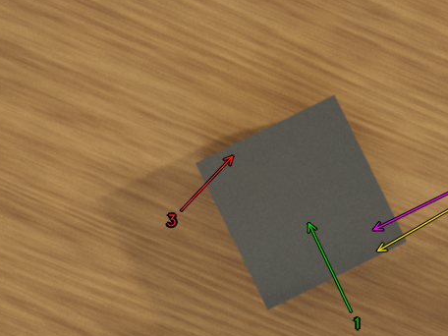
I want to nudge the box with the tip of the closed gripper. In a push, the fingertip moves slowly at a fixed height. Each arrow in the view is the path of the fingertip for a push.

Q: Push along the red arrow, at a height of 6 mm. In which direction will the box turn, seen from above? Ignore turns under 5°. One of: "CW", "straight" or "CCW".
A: CW
